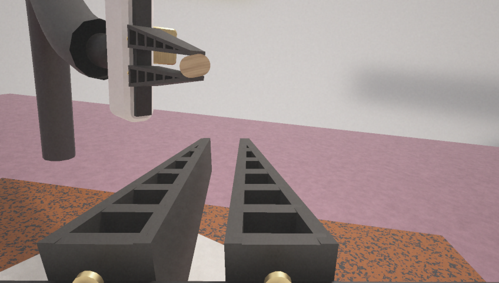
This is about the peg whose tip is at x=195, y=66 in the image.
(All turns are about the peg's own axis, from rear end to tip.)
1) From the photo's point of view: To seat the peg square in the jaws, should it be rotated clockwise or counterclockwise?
clockwise

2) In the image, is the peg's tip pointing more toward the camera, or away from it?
toward

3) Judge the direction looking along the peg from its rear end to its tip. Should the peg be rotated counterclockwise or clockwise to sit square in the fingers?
counterclockwise
